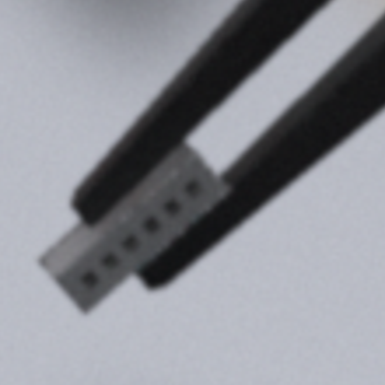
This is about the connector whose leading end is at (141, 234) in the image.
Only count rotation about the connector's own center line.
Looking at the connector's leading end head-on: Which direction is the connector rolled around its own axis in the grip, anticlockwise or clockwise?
Clockwise

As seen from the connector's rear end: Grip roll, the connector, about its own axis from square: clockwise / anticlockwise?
Anticlockwise

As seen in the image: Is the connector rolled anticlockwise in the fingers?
No

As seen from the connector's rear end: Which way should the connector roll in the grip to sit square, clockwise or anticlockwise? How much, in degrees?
3° clockwise
